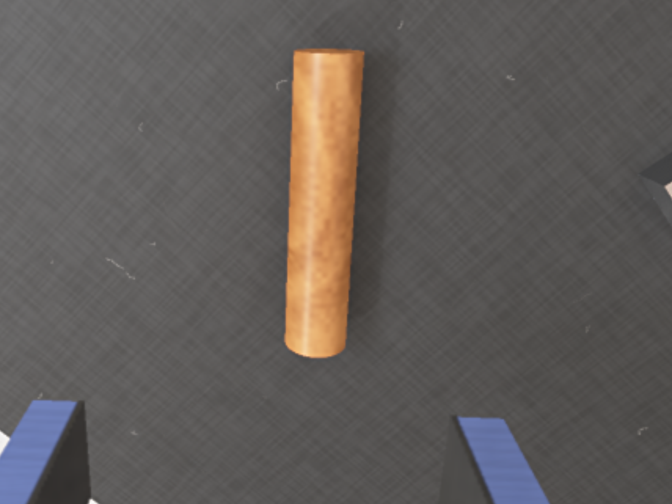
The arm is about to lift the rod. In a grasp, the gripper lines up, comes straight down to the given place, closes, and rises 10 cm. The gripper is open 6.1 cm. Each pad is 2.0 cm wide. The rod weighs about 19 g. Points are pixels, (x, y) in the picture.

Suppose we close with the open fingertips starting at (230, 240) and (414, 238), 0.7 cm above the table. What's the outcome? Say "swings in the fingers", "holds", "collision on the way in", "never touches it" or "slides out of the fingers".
holds
